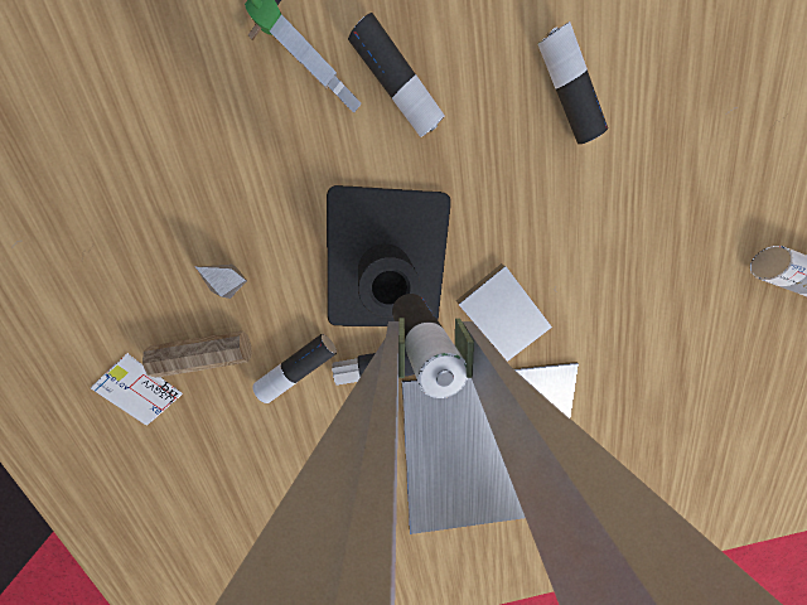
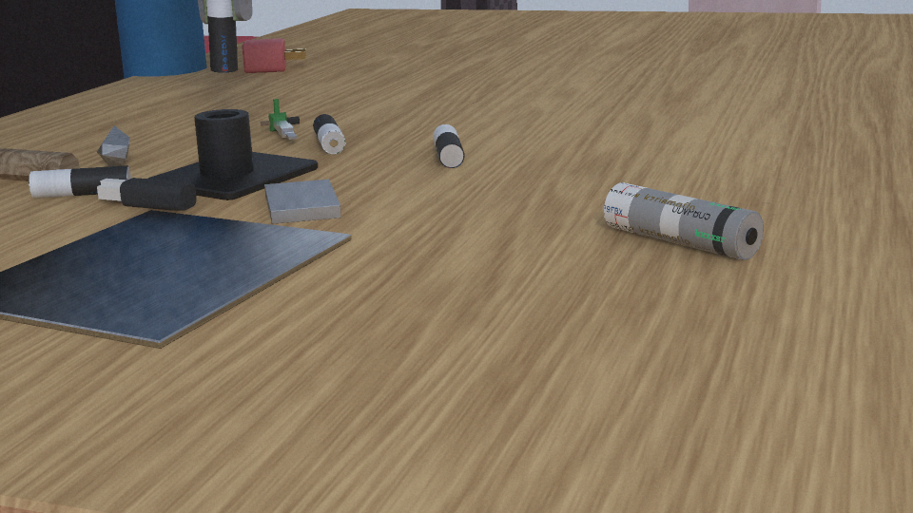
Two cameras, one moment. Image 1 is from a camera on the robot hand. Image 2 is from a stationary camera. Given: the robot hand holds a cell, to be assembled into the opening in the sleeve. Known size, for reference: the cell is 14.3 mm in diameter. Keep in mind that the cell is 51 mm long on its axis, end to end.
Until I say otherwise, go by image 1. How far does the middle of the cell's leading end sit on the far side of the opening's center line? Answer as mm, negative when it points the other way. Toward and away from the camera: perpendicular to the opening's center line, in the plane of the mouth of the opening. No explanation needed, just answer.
2.9
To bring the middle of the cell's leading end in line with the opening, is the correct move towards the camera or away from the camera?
Towards
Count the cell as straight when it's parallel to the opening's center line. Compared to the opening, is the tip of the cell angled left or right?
Left.
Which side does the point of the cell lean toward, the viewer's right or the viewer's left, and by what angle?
The viewer's left, 3°
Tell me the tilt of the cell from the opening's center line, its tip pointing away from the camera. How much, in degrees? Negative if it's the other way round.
-1
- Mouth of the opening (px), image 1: (389, 288)
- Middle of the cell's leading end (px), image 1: (409, 310)
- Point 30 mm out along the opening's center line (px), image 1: (396, 313)
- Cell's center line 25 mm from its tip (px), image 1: (423, 337)
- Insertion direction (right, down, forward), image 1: [-0.11, -0.36, 0.93]
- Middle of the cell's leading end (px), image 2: (224, 70)
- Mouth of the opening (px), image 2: (221, 114)
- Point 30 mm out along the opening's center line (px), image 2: (216, 58)
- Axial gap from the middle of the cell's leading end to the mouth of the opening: 24.4 mm
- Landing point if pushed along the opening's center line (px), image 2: (228, 115)
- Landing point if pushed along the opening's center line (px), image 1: (402, 291)
